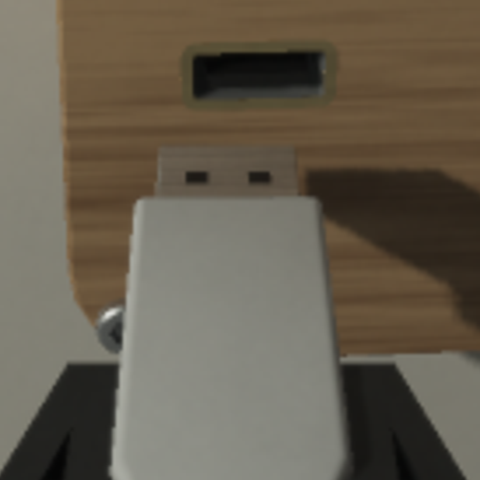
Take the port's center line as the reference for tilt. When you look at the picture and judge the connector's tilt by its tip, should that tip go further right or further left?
The tip should go further left.
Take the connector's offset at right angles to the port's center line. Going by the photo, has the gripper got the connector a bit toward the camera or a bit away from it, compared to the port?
A bit away from the camera, 2.9 mm.
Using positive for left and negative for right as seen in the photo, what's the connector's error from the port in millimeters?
+3.9 mm
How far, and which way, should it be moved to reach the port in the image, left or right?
3.9 mm right
